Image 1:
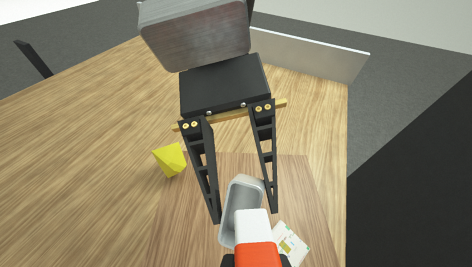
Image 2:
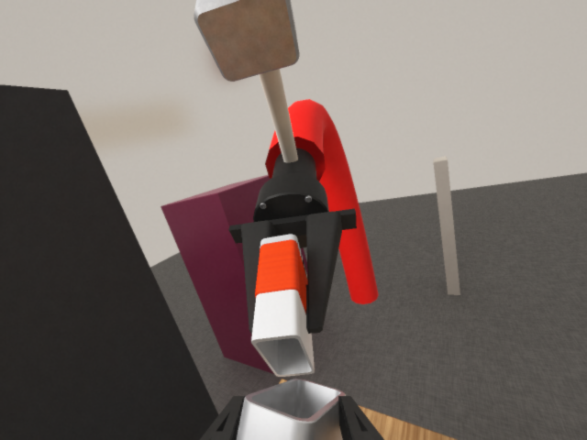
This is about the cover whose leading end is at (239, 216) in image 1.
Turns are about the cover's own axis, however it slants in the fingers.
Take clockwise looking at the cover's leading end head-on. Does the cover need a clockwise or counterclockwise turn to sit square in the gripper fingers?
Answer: Counterclockwise

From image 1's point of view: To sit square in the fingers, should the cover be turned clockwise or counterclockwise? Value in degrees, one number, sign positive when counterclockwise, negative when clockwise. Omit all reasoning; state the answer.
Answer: 24.7

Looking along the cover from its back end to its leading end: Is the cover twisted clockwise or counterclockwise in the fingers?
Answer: Counterclockwise
